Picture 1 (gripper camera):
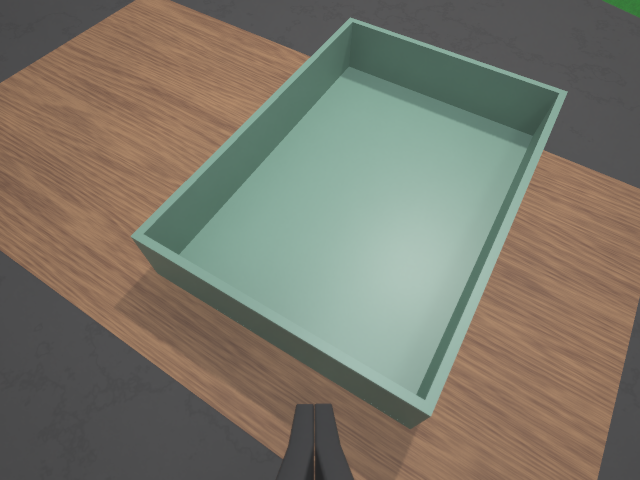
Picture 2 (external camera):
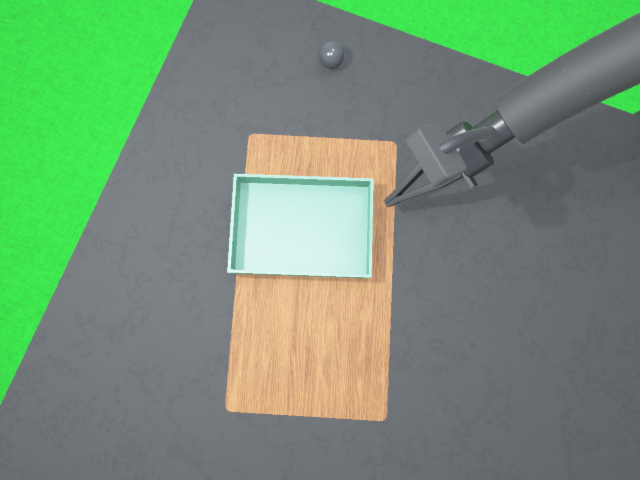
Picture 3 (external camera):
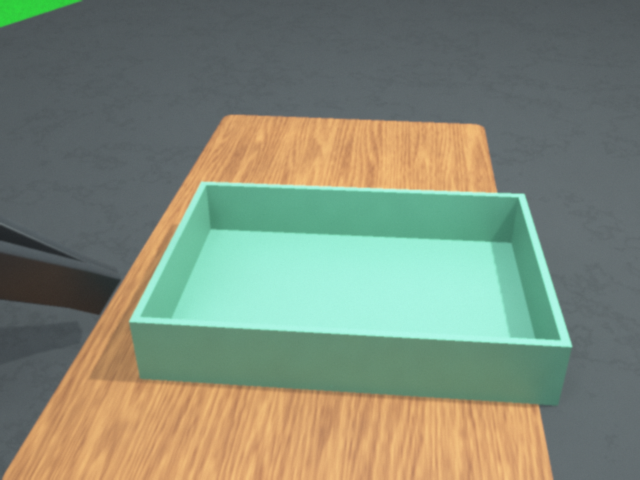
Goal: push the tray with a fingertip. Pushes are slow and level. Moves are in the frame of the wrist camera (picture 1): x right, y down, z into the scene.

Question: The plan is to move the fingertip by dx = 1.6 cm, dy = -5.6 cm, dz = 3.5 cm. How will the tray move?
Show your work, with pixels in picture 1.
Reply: The push goes from (314, 429) to (349, 270).
In picture 1, it goes mostly up.
The center of mass is at (371, 186). Projected to the push's height, it's at (375, 165).
The push's line passes through the center of mass.
Pushing up, through the center of mass, slides it with almost no turn.
Answer: It slides along with almost no turn.
